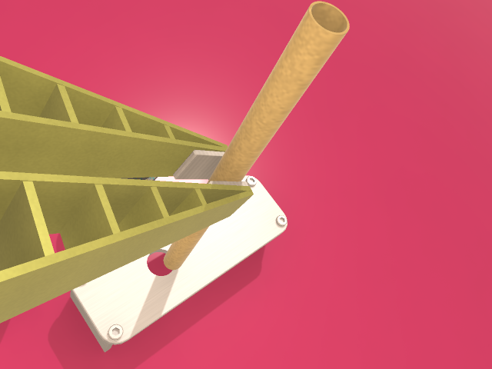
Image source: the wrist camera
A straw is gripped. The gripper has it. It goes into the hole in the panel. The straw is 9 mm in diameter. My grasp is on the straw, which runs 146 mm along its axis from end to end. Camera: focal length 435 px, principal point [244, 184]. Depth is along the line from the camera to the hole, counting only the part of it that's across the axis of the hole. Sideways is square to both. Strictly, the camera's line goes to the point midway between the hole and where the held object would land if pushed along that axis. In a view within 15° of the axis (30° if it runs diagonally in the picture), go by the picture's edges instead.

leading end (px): [173, 260]
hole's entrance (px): [161, 262]
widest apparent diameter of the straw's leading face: 19 px
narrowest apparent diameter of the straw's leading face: 18 px
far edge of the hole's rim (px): [168, 251]
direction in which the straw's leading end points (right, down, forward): [-0.34, 0.47, 0.81]
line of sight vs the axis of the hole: 21°
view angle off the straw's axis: 22°
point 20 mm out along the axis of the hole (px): [169, 247]
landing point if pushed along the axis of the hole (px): [171, 263]
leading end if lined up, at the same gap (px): [162, 259]

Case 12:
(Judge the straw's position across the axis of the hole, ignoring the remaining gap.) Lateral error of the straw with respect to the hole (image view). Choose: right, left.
Right

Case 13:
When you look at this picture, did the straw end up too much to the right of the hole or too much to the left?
right
